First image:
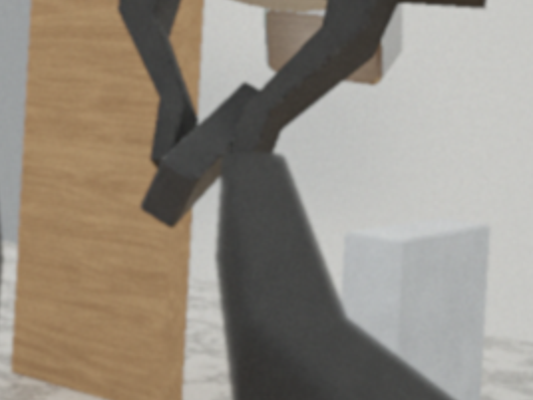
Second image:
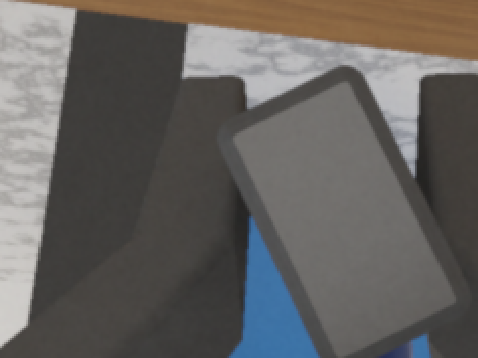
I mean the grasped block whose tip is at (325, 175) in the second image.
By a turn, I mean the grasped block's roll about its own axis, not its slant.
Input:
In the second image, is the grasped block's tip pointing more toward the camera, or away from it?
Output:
Away

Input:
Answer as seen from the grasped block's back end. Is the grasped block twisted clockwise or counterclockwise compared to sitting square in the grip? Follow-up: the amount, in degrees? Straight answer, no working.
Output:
Counterclockwise, 25°

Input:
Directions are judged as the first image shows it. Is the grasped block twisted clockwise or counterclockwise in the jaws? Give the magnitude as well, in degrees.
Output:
Clockwise, 25°

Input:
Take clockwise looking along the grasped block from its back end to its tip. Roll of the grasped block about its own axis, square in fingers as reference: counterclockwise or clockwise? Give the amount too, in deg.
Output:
Counterclockwise, 25°

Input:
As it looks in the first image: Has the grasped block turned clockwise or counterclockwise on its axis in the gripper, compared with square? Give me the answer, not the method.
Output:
Clockwise
